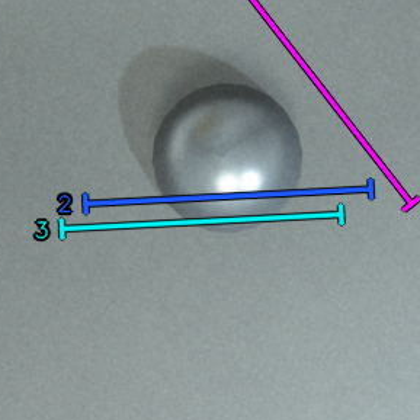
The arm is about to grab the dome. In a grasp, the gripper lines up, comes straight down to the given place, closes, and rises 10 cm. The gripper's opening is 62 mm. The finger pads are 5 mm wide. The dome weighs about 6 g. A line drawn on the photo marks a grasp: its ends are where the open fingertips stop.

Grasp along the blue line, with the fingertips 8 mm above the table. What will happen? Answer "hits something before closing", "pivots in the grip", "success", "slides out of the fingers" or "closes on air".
slides out of the fingers
